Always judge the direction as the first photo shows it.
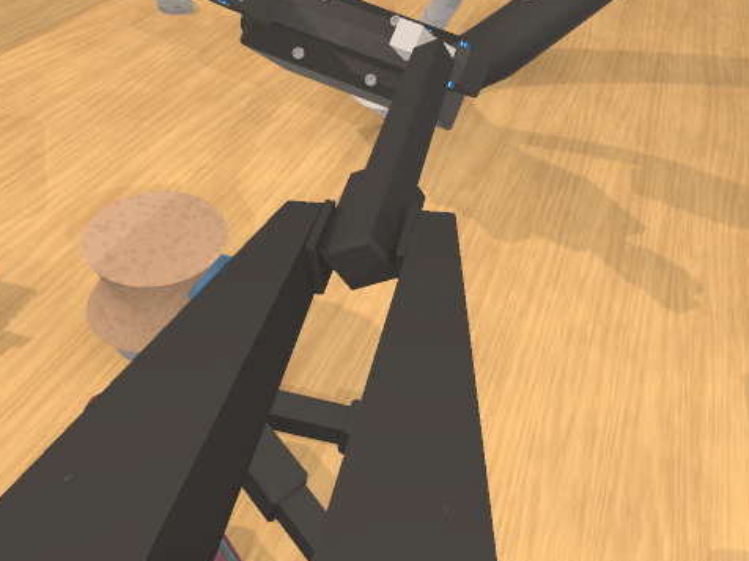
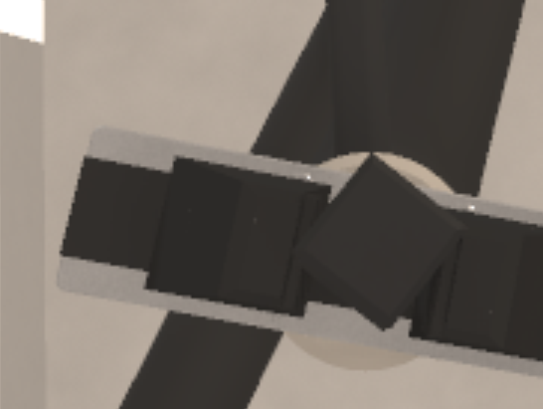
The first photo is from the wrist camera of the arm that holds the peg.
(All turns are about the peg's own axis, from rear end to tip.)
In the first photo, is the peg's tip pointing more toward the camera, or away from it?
away
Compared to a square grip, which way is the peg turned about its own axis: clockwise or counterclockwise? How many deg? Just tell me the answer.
counterclockwise, 27 degrees
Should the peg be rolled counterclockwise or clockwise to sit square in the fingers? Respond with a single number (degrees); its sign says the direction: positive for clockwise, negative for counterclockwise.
27
